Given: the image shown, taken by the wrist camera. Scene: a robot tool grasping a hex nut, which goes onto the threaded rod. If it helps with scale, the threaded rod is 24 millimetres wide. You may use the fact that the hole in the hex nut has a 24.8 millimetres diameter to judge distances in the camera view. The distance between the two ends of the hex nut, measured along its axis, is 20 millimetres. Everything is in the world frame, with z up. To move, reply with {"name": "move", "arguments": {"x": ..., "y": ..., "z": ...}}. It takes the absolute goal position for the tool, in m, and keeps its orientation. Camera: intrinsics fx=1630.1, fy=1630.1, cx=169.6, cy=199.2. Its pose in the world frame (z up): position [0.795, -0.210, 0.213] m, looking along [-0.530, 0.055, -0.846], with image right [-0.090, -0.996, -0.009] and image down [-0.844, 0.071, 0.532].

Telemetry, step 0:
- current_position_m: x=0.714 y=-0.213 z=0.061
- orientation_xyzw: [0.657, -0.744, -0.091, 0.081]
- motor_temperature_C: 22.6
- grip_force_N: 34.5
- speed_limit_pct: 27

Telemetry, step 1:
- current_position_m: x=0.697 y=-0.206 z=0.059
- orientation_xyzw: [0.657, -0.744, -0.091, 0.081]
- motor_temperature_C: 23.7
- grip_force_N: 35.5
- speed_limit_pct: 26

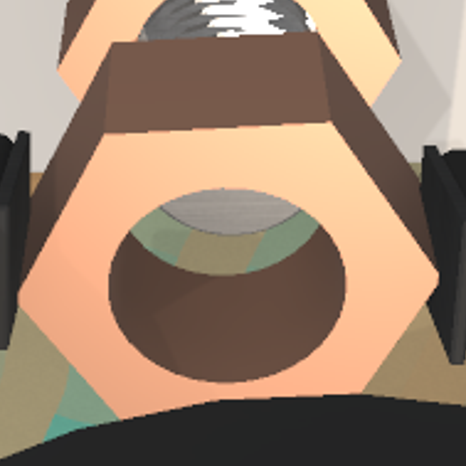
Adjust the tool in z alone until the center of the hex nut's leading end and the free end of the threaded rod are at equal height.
{"name": "move", "arguments": {"x": 0.697, "y": -0.206, "z": 0.054}}
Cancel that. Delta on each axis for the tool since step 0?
x=-0.017 y=0.007 z=-0.002
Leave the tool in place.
{"name": "move", "arguments": {"x": 0.697, "y": -0.206, "z": 0.059}}
